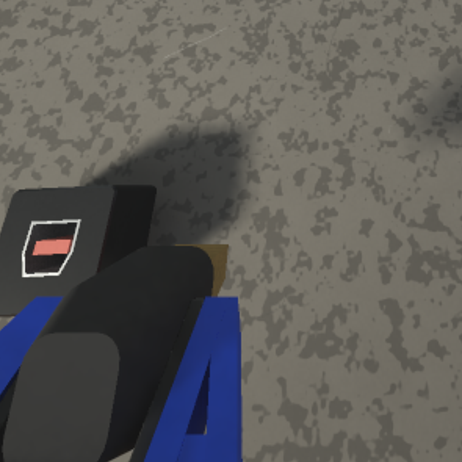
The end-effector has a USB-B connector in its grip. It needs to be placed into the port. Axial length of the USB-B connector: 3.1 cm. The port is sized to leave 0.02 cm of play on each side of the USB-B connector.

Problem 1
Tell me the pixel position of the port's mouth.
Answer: (49,247)

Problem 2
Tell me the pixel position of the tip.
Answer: (199,272)

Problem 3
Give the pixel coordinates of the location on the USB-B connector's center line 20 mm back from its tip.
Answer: (129,338)

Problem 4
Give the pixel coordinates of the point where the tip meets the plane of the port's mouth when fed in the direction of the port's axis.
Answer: (231,255)

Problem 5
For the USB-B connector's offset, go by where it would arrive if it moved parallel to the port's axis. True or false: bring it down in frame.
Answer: False

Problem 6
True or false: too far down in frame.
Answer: True

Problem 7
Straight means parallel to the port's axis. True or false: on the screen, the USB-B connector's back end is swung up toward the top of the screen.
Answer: False

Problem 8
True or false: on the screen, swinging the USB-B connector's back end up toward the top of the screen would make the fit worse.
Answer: False

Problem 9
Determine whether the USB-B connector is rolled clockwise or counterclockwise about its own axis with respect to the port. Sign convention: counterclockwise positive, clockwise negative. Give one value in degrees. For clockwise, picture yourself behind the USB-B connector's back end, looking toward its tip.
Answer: -2.3

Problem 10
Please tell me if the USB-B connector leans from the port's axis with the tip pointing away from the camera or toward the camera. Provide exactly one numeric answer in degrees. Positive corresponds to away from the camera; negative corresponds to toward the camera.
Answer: -3.0

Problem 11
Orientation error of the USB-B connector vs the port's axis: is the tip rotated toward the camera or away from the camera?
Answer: toward

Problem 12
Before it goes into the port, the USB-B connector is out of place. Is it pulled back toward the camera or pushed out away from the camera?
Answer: Pulled back

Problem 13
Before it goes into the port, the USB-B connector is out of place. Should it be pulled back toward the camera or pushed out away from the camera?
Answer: Pushed out
